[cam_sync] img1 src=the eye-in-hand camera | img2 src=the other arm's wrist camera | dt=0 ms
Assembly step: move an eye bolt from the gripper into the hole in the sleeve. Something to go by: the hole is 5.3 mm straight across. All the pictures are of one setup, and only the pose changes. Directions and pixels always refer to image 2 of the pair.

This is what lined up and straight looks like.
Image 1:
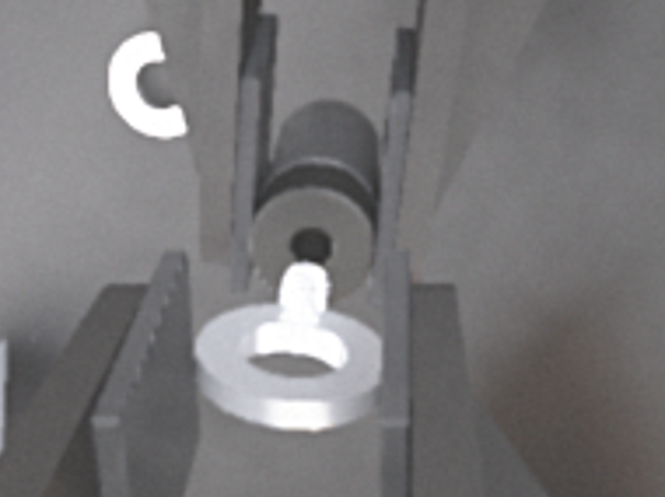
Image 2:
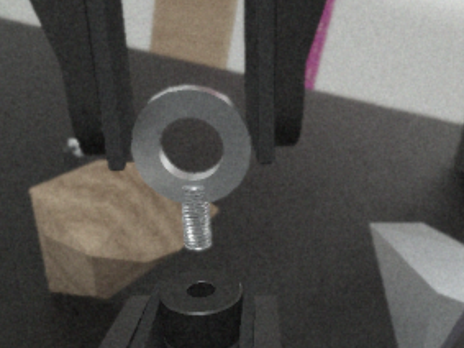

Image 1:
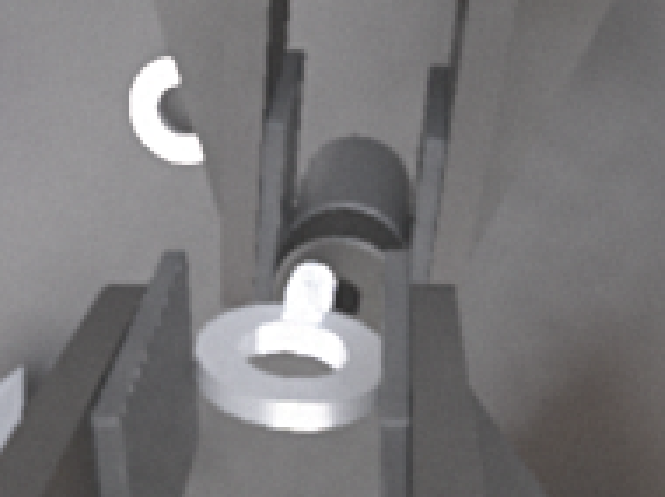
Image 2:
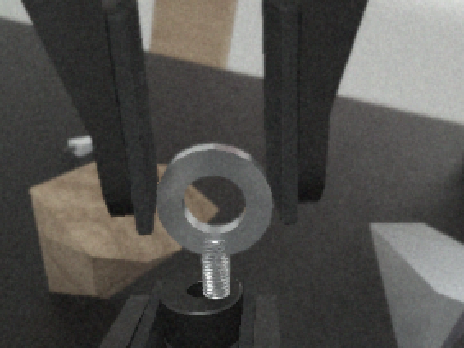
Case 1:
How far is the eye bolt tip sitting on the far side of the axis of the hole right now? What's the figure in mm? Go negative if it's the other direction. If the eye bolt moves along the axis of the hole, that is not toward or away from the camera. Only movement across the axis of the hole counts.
-2.5
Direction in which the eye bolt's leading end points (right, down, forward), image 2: [-0.01, 0.88, 0.48]

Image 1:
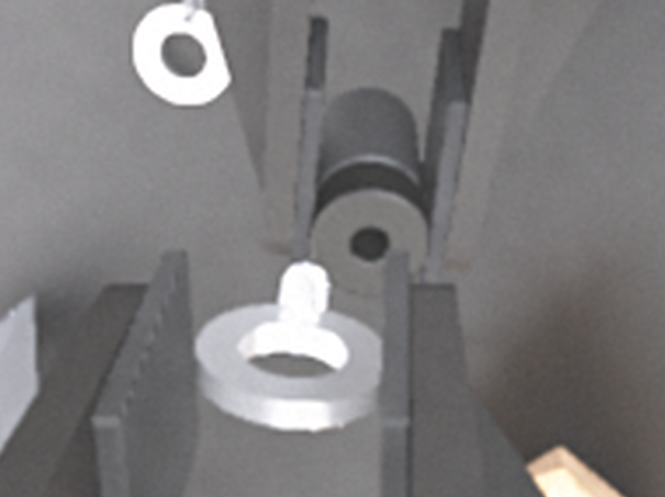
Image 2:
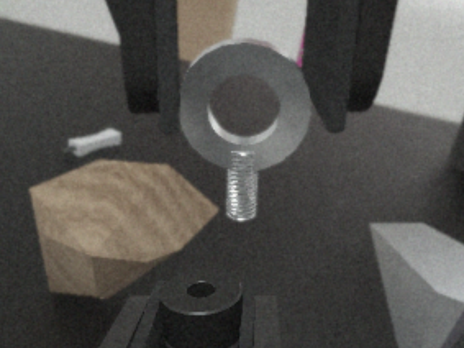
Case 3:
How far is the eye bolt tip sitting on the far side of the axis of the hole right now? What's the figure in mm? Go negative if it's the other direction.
-5.0
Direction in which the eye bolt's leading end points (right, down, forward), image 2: [-0.03, 0.83, 0.56]
